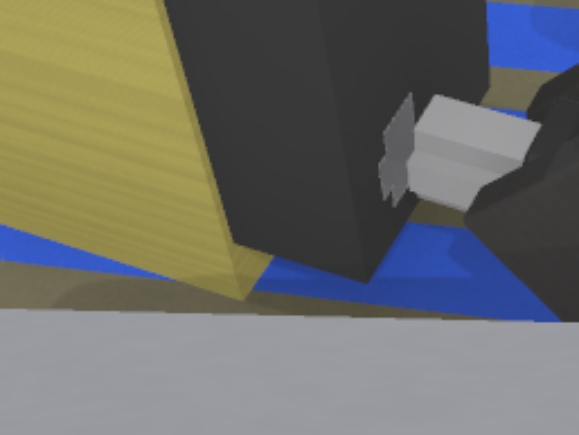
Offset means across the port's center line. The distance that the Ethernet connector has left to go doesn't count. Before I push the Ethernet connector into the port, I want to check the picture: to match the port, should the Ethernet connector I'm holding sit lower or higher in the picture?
lower
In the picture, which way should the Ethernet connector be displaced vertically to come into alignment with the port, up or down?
Down
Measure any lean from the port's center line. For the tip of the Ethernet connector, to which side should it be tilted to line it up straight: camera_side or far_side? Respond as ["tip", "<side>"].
["tip", "far_side"]
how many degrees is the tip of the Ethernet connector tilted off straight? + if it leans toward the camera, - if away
+3°
